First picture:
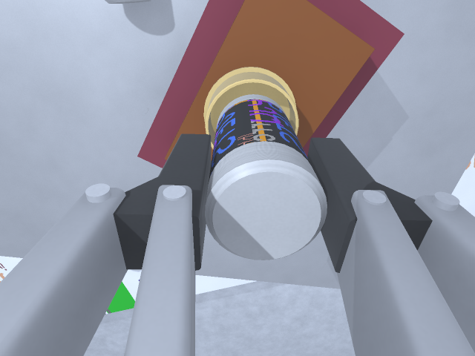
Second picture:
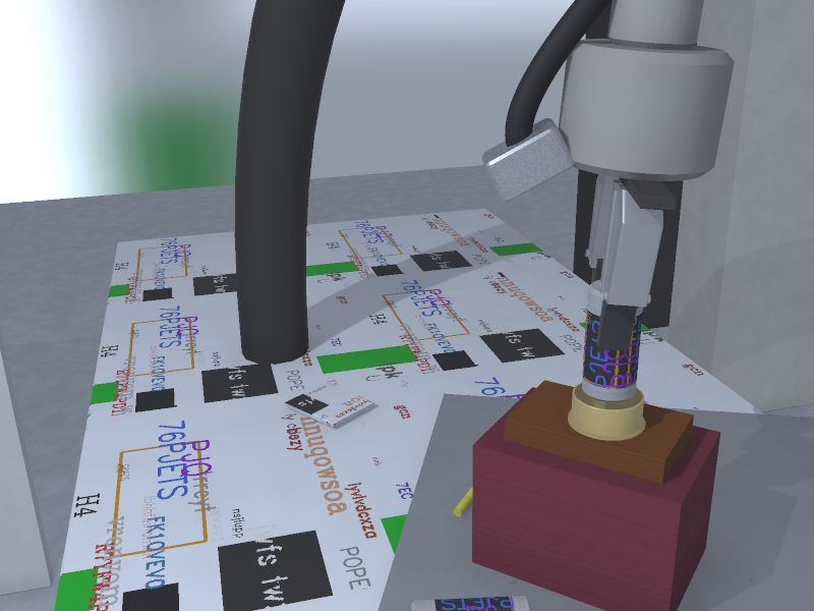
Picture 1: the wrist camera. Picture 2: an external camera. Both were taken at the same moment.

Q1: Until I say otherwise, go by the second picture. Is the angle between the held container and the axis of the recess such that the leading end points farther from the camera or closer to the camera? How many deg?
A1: 0°
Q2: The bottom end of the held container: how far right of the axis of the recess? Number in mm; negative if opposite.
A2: 0
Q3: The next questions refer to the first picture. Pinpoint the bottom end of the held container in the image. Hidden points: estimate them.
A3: [252, 128]
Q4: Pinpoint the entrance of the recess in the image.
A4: [252, 127]
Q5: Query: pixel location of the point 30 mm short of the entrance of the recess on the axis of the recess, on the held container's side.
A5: [256, 156]
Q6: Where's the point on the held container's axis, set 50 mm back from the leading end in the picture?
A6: [261, 188]
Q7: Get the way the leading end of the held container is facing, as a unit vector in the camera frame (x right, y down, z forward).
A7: [-0.01, -0.48, 0.88]
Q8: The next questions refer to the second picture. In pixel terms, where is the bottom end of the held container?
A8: [608, 391]
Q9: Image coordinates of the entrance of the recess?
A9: [608, 393]
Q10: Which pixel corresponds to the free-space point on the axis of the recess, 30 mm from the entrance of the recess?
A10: [611, 346]
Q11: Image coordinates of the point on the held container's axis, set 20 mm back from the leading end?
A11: [610, 360]
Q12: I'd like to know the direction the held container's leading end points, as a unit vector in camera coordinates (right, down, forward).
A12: [0.02, 0.93, 0.37]
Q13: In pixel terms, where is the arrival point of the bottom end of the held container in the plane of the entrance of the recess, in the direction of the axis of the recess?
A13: [608, 393]
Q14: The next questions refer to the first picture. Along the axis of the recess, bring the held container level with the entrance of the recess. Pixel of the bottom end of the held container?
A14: [252, 127]
